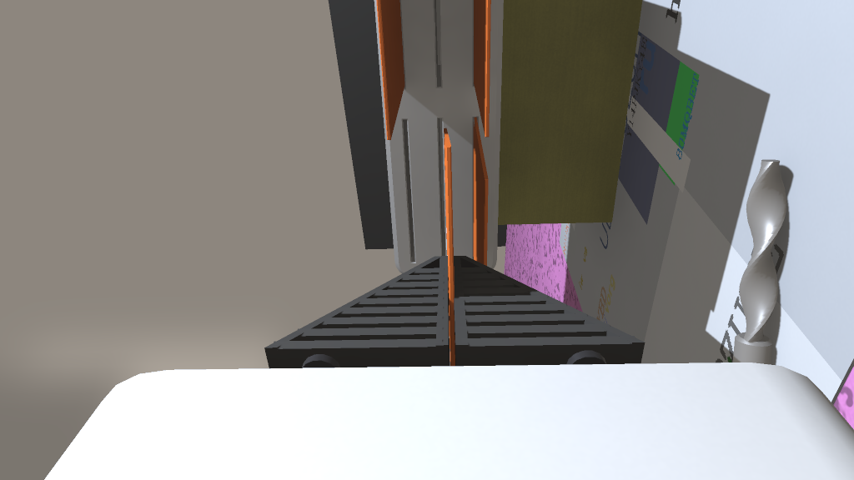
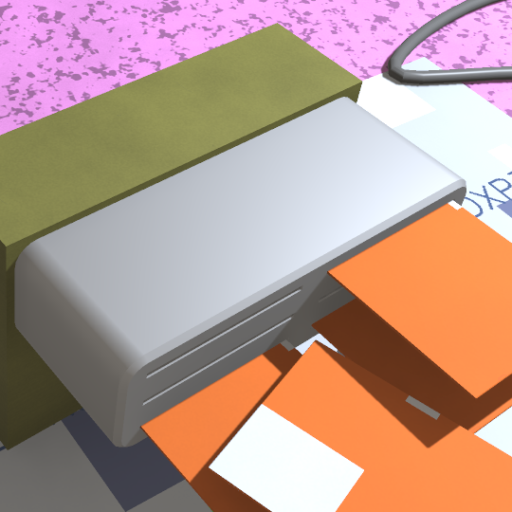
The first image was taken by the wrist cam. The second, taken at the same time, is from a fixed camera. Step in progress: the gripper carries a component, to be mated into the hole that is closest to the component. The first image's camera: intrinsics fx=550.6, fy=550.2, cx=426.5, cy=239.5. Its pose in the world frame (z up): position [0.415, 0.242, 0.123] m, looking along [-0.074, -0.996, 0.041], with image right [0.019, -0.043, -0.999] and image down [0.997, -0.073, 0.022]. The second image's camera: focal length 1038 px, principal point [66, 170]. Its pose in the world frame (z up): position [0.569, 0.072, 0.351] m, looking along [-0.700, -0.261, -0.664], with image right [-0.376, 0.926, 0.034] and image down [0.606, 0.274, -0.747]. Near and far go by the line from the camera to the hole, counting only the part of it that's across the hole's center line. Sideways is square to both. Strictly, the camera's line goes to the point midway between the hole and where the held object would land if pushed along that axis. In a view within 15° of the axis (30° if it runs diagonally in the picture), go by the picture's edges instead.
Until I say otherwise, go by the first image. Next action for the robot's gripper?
Tilt the component's back end 15° farther from the camera, pivoting on its tip. Move the component 1.7 mm left and 0.9 mm farther from the camera. Then guide it straight in.
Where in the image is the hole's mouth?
[442, 195]
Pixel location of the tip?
[447, 213]
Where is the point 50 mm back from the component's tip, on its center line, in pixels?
[449, 252]
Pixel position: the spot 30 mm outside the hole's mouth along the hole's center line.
[442, 235]
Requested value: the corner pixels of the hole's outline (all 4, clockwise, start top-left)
[438, 121], [442, 121], [445, 259], [442, 259]
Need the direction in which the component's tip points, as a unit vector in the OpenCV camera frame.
[0.03, -0.23, 0.97]
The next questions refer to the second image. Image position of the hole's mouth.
[222, 356]
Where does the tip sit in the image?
[264, 400]
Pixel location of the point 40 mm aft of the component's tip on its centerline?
[402, 489]
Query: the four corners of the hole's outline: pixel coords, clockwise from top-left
[147, 399], [292, 315], [291, 318], [147, 402]
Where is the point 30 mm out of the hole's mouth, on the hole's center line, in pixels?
[299, 435]
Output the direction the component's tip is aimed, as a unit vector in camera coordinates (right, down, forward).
[-0.77, -0.45, 0.45]
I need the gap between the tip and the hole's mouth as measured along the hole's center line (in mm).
16.3 mm
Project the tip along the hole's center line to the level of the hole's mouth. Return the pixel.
[223, 359]
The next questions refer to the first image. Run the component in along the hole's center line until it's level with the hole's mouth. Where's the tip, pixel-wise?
[446, 192]
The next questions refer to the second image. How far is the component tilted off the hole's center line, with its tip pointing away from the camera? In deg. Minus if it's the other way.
-9
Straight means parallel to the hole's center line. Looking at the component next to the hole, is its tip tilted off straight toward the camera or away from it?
Its tip is tilted off toward the camera.
